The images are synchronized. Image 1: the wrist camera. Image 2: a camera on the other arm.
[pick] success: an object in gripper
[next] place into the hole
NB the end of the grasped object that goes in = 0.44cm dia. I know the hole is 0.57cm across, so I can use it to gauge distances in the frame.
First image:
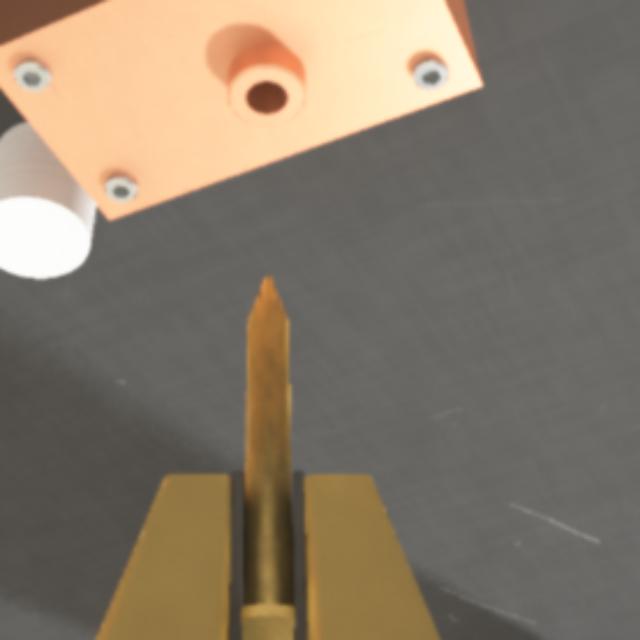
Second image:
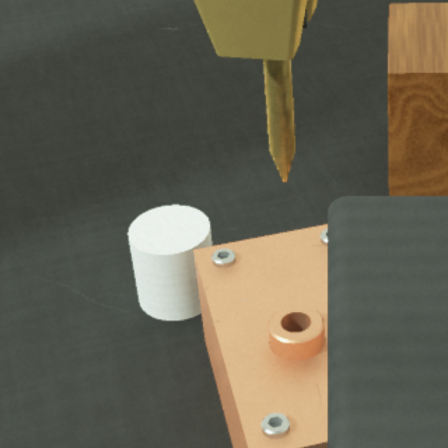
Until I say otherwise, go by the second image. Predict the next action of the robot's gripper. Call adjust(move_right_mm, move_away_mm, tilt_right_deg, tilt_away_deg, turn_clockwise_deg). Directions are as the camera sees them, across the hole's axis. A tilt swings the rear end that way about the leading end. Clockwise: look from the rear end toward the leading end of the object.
adjust(0.2, 0.1, 0, 0, 0)
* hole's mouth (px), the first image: (266, 97)
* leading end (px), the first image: (268, 277)
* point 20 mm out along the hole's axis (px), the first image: (266, 201)
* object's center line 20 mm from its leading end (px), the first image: (268, 424)
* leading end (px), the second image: (284, 181)
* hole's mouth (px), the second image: (295, 322)
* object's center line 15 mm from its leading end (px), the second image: (279, 105)
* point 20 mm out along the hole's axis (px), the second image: (289, 237)
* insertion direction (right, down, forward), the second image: [0.04, 0.83, 0.56]
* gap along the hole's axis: 32 mm
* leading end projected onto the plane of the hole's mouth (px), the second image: (294, 322)
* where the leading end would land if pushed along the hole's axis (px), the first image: (268, 99)
